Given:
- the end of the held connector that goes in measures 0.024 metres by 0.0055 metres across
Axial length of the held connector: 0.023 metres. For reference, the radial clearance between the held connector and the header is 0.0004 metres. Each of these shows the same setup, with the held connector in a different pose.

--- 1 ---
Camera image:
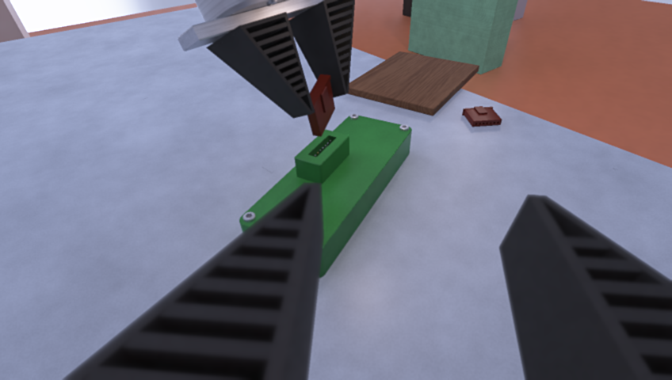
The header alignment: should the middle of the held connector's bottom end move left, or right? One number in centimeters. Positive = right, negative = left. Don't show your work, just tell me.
-0.2
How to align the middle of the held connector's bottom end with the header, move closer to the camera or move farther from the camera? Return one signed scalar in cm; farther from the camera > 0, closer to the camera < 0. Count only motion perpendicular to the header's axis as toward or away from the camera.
0.2
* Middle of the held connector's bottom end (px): x=324, y=121

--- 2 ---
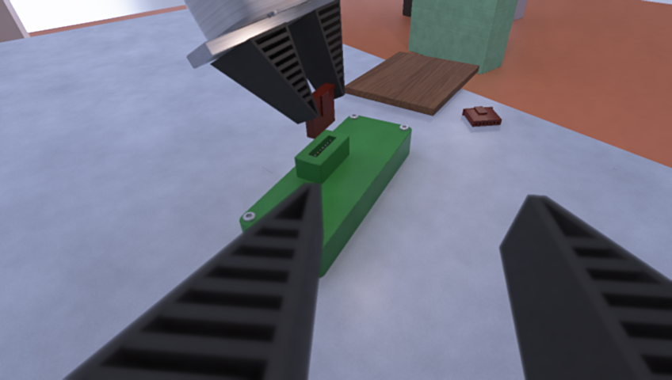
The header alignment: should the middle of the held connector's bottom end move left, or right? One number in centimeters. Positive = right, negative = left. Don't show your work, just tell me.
0.0
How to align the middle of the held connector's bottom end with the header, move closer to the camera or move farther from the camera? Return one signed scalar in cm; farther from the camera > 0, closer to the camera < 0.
0.0
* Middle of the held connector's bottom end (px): x=321, y=128

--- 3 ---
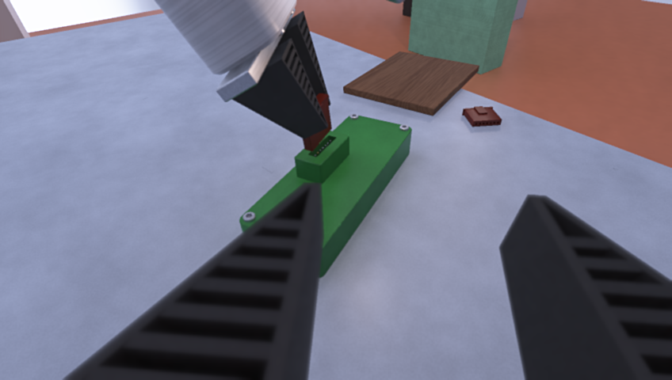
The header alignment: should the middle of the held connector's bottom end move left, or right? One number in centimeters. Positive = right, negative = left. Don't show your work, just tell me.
0.2
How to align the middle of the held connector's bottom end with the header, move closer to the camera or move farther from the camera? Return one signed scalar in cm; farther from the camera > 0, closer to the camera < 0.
0.3
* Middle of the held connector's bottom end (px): x=318, y=139

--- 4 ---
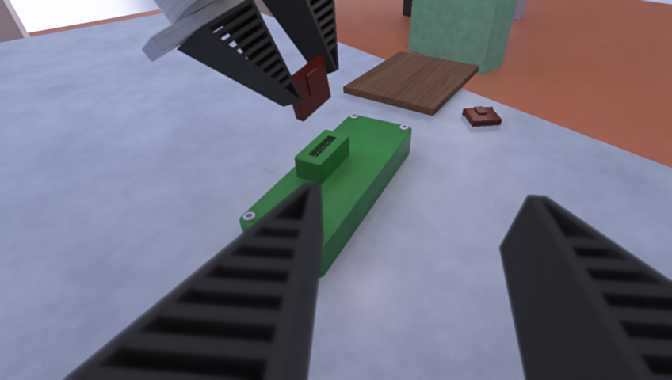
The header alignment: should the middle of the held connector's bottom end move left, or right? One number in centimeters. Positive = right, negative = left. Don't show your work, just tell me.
0.3
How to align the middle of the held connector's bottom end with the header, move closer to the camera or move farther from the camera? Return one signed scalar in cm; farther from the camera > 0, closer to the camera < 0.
0.9
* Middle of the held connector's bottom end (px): x=314, y=107

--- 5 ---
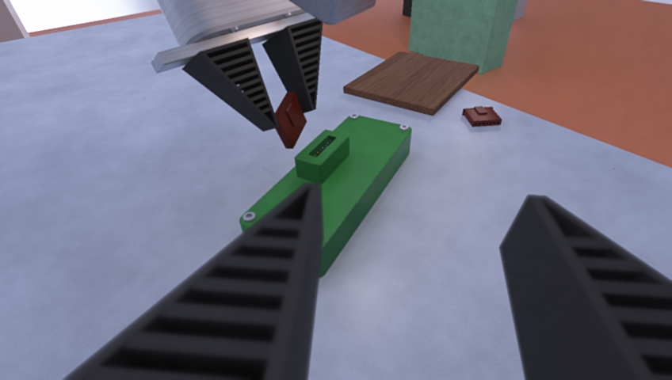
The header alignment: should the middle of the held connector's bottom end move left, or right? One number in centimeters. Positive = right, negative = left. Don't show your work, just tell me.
1.5
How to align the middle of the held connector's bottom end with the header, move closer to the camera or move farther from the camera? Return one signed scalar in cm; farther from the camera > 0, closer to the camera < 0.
-0.9
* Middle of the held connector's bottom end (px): x=296, y=134

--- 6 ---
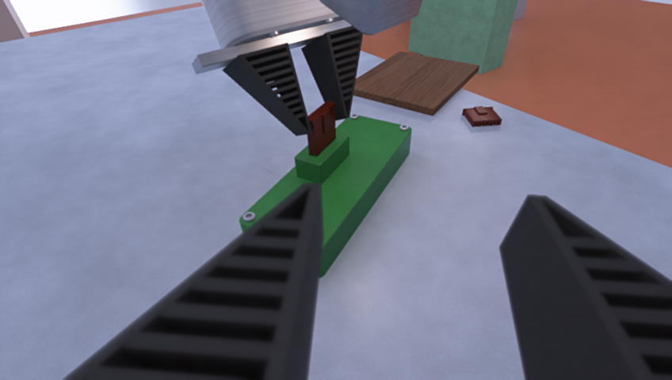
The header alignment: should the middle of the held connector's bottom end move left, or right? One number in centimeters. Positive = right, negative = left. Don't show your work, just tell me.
0.0
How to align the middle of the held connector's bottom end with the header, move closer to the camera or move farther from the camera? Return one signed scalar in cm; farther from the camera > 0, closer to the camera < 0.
0.0
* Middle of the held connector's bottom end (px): x=323, y=144

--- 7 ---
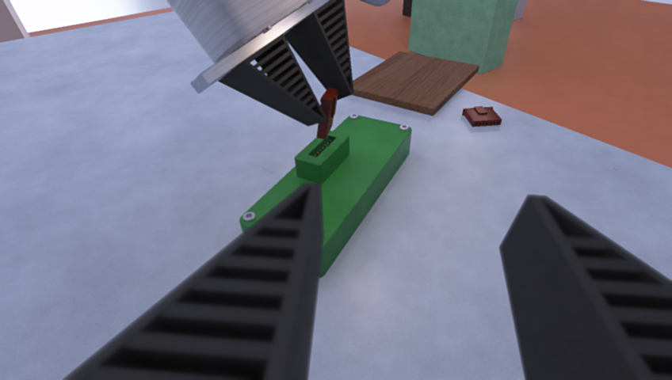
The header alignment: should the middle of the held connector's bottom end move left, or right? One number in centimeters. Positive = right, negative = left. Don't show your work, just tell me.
-0.2
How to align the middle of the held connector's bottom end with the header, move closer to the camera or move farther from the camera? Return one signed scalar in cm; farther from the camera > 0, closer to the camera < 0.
0.1
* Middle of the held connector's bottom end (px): x=324, y=131

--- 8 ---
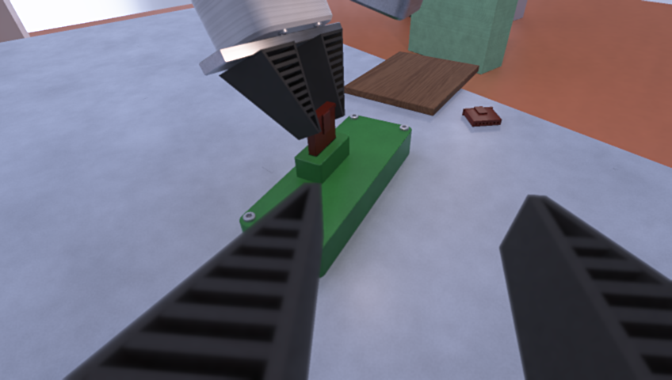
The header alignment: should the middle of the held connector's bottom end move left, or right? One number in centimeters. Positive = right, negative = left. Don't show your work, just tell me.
0.0
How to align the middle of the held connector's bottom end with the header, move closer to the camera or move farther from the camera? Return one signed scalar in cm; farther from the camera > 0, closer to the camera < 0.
0.0
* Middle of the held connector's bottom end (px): x=322, y=145
